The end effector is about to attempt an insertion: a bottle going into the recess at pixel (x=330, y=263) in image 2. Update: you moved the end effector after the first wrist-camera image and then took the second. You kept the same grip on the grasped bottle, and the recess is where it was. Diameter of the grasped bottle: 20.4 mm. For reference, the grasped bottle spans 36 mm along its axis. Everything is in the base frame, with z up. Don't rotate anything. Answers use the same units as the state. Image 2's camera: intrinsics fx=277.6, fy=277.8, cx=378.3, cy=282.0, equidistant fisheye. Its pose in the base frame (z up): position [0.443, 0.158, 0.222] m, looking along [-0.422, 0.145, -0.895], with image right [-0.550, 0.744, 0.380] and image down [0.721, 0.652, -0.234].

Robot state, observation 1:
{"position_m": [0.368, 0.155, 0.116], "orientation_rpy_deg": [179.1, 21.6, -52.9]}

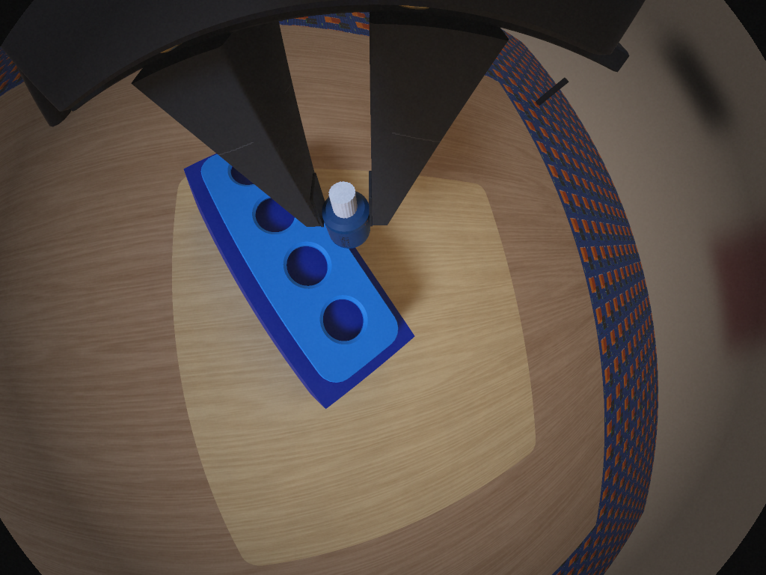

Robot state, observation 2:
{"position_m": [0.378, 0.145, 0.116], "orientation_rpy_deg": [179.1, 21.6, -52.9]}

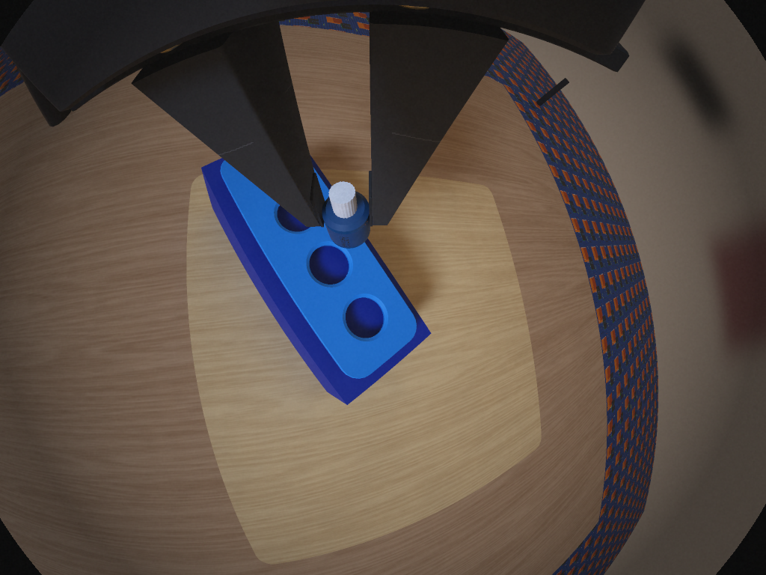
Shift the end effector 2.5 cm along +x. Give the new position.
[0.403, 0.145, 0.116]
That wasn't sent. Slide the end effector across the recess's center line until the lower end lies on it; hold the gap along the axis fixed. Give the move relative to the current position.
[0.007, 0.003, 0.000]
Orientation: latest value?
[179.1, 21.6, -52.9]
